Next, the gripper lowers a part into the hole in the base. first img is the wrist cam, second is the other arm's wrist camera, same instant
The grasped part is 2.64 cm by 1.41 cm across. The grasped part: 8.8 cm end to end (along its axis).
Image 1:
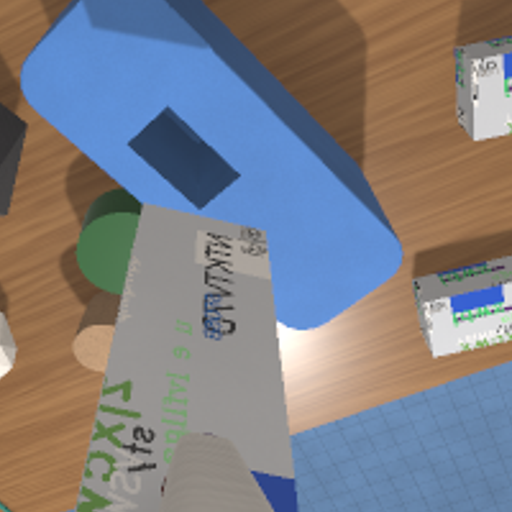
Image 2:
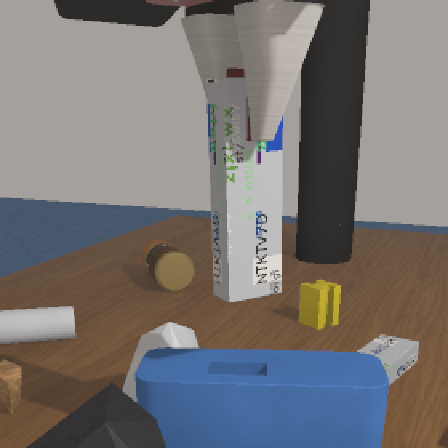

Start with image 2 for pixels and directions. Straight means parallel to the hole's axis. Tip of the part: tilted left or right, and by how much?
Right by 2°

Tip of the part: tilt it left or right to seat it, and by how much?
Left by 2°

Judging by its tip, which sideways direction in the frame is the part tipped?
Right

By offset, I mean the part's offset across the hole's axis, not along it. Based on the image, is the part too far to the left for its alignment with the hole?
No

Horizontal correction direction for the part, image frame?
left

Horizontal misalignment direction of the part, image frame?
right

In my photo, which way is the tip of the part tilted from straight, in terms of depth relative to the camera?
Away from the camera

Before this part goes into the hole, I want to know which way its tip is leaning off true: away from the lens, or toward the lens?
Away from the lens
